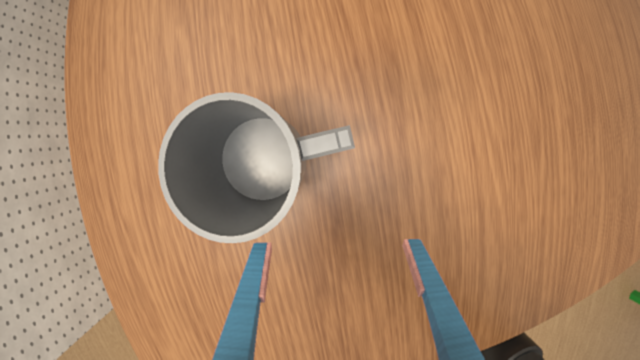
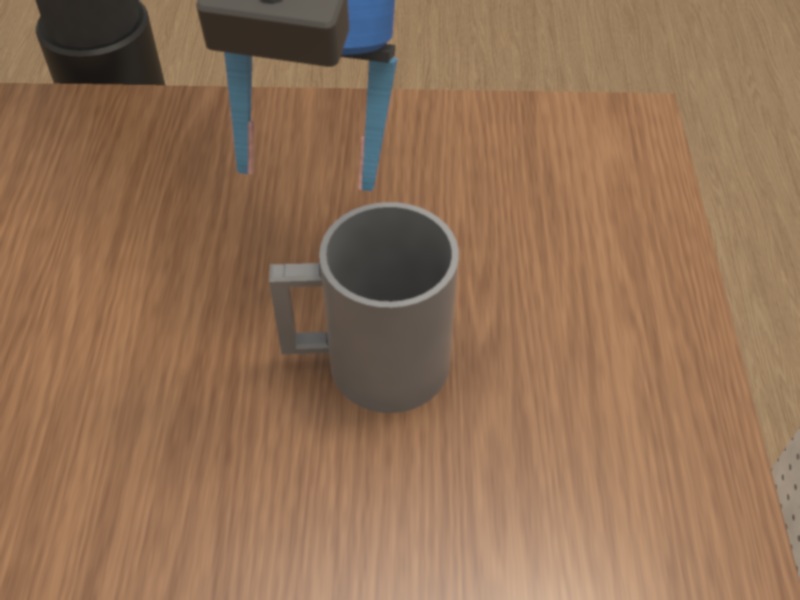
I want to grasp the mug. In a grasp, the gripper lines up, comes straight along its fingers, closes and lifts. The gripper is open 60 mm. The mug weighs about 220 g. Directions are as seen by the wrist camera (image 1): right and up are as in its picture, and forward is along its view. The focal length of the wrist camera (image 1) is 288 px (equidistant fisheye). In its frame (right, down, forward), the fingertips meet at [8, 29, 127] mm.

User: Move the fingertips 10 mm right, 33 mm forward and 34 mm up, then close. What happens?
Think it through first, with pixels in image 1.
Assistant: Open fingertips: [299, 170] and [404, 170]
Their height above the table: 74 mm
Way in: a finger hits the mug at [290, 206].
Answer: A finger hits the mug on the way in.
